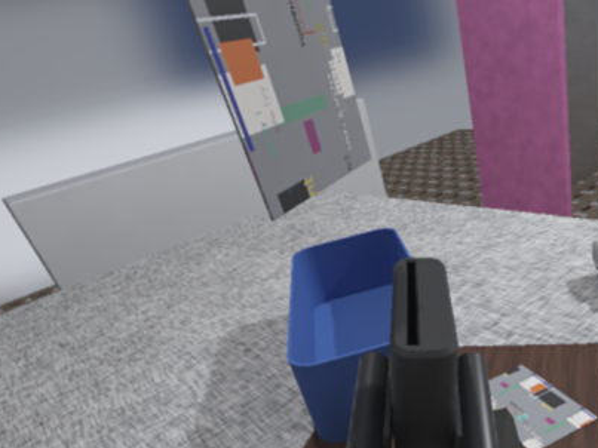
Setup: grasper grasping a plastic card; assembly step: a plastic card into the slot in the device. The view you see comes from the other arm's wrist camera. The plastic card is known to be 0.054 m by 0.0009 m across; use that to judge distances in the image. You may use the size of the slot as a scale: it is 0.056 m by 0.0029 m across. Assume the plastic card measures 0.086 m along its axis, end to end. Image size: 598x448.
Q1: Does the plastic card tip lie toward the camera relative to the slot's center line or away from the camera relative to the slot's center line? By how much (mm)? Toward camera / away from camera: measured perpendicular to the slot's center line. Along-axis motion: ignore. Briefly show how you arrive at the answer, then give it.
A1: Tip at (328, 185), slot at (411, 295)
Gap along the axis ≈ 30.1 mm
Pushed straight in, it lands at (338, 284)
Its miss has a component of 14.7 px away from the camera
Scale that way ≈ 1.4 px/mm
Offset = 14.7 / 1.4 = 10.5 mm
Answer: away, 10.5 mm

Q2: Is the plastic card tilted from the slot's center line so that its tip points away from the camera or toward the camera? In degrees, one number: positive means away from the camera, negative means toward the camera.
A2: -2

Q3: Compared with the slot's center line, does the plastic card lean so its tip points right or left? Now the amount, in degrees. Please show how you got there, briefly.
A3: Tip at (328, 185)
30 mm back along its center line: (290, 65)
If it were straight, that would be at (316, 62)
The difference has a component of 26.5 px left
At about 4.09 px/mm, that's 26.5 / 4.09 = 6.5 mm
Its back end leans asin(6.5 / 30) = 13° that way, so its tip points right
Answer: right, 13 degrees

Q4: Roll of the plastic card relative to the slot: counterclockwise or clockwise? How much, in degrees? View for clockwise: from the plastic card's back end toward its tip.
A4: clockwise, 23 degrees
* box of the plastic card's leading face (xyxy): [274, 160, 370, 219]
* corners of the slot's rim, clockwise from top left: (406, 260), (415, 260), (418, 344), (406, 344)
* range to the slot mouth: 15.1 cm
